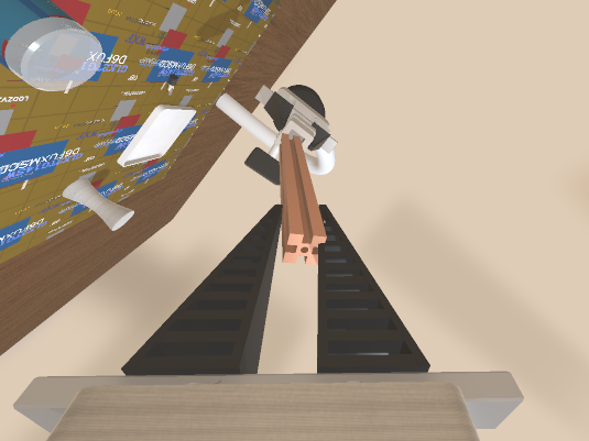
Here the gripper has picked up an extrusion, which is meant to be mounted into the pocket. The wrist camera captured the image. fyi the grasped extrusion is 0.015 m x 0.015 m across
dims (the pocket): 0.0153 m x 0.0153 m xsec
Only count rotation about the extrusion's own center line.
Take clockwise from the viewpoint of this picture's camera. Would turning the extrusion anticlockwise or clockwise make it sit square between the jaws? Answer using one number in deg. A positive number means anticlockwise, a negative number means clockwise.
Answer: 13

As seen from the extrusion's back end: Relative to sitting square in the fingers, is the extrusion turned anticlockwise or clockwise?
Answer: Clockwise
